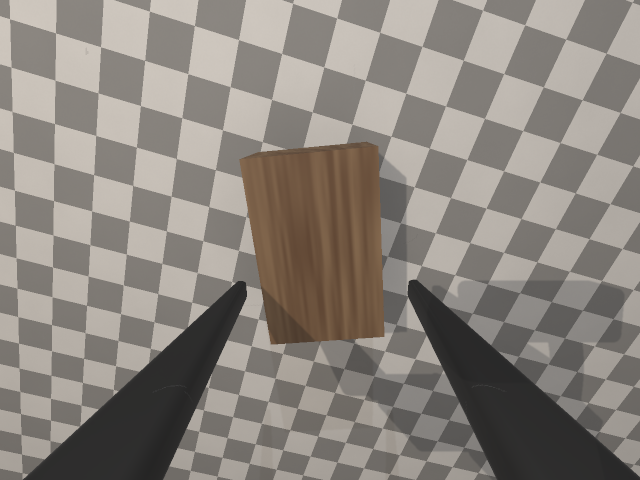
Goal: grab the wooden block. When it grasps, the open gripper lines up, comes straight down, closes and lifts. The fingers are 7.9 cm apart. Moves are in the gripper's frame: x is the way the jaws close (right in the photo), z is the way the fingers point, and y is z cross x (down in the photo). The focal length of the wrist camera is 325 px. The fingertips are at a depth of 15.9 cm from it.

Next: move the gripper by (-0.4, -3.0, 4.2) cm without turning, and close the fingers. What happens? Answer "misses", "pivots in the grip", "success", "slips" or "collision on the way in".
success

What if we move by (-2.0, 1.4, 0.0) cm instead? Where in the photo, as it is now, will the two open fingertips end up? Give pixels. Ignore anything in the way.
(209, 314) and (365, 313)
